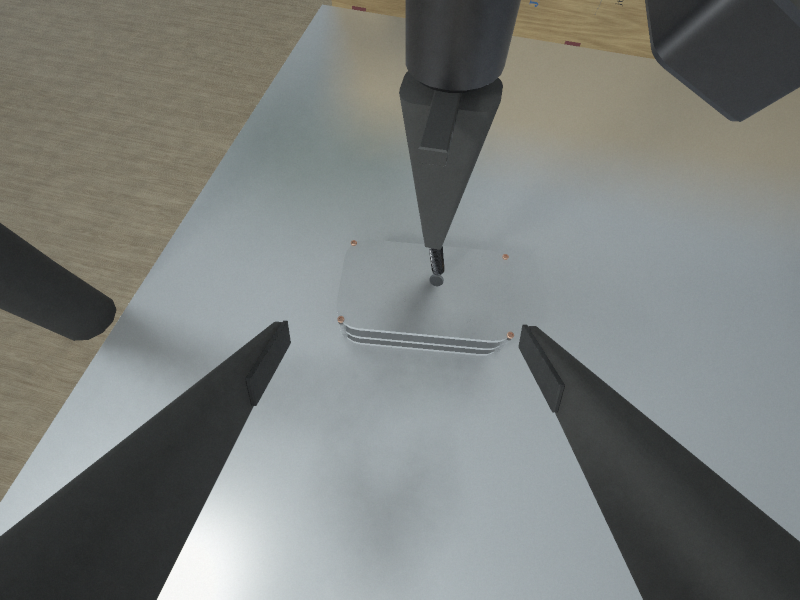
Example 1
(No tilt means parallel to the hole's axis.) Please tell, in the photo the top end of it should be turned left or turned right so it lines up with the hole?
right
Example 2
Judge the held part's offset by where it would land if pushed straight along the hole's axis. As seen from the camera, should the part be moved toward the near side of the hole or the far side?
near
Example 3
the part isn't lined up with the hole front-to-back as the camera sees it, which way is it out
back, away from the camera
